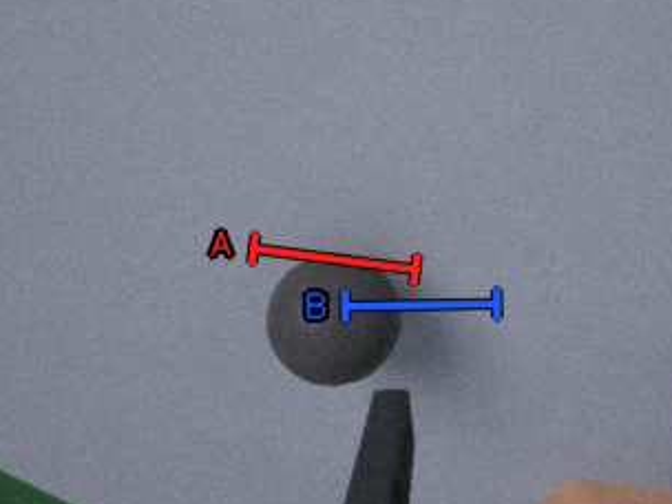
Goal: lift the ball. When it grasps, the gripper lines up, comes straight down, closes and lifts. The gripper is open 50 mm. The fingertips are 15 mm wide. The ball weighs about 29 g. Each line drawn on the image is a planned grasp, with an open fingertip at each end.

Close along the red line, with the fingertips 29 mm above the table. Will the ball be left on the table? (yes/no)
yes
